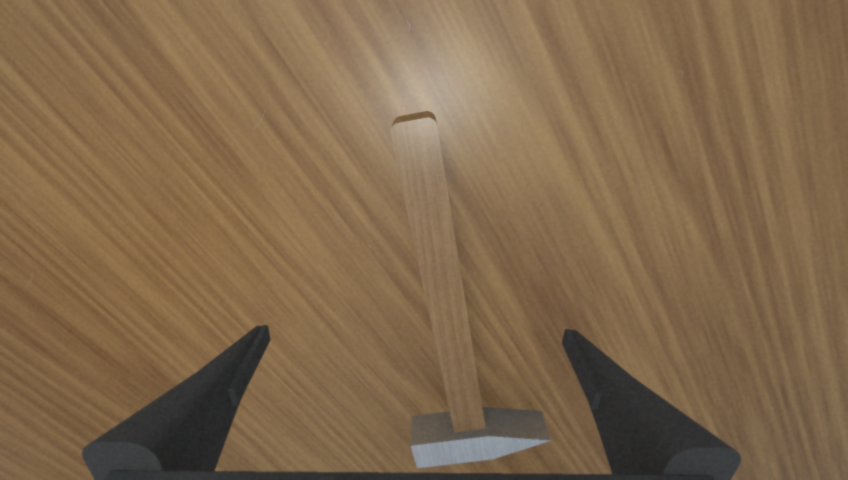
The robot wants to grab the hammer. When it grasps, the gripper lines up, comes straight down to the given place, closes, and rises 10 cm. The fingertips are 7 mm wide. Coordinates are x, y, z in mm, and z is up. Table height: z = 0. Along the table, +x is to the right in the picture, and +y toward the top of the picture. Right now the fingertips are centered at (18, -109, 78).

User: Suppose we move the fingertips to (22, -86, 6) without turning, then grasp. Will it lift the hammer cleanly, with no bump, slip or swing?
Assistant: No

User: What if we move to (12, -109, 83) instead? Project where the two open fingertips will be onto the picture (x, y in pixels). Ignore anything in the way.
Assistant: (248, 341) and (550, 345)
